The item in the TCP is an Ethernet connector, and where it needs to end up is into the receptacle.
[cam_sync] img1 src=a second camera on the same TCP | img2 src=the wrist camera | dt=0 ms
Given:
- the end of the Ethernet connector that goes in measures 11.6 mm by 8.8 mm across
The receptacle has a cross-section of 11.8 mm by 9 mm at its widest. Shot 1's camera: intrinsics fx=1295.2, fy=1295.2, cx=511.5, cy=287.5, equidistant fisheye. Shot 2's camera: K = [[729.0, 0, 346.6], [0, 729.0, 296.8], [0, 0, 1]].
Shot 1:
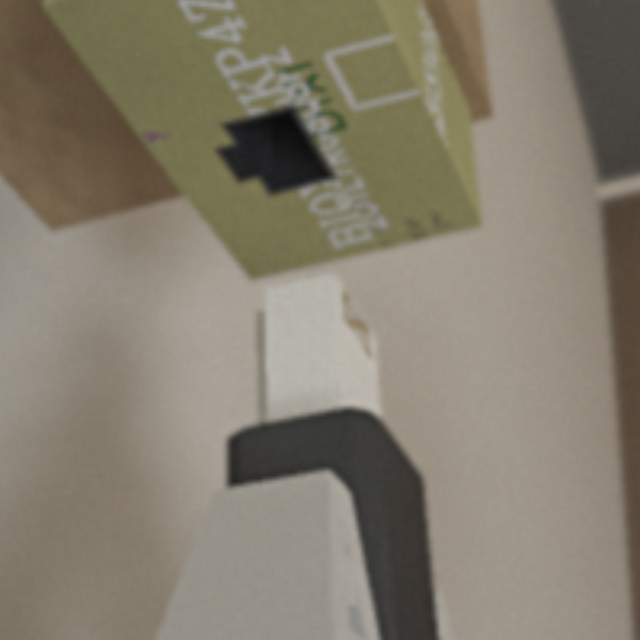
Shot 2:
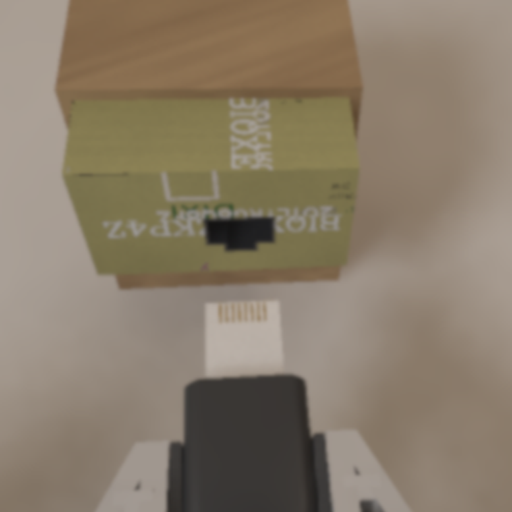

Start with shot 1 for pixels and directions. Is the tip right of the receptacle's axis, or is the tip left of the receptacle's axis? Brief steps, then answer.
Tip at (321, 309), receptacle at (281, 151)
Gap along the axis ≈ 20.0 mm
Pushed straight in, it lands at (317, 142)
Its miss has a component of 36.4 px right
Scale that way ≈ 9.82 px/mm
Offset = 36.4 / 9.82 = 3.7 mm
Answer: right
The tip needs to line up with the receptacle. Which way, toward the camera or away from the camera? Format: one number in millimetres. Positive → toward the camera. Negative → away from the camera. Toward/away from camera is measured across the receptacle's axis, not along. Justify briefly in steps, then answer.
Shot 1: tip at (321, 309), receptacle at (281, 151)
Shot 2: tip at (242, 312), receptacle at (240, 230)
Let g be the gap along the axis, d the offset away from shot 1's camera, and s the offset to the right in shot 1
s ≈ 3.7 mm
In shot 1 it looks 14.5 mm out along the axis: 0.77 g + 0.63 d - 0.01 s = 14.5
In shot 2 it looks -0.1 mm across the axis (right is positive): 0.94 d + 0.34 s = -0.1
Solving: g = 20.1 mm, d = -1.4 mm
Answer: -1.4
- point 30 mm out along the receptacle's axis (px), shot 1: (283, 414)
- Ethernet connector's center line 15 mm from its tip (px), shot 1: (328, 457)
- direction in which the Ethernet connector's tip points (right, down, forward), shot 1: [-0.11, -0.84, 0.53]
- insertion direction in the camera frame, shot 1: [-0.10, -0.84, 0.54]
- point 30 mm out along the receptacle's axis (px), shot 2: (245, 377)
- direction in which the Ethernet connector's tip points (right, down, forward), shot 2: [-0.11, -0.83, 0.54]
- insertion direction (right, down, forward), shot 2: [-0.10, -0.84, 0.54]
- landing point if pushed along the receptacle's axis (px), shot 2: (239, 217)
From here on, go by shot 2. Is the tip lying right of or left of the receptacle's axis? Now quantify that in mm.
left, 0.1 mm
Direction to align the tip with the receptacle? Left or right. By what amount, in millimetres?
right, 0.1 mm
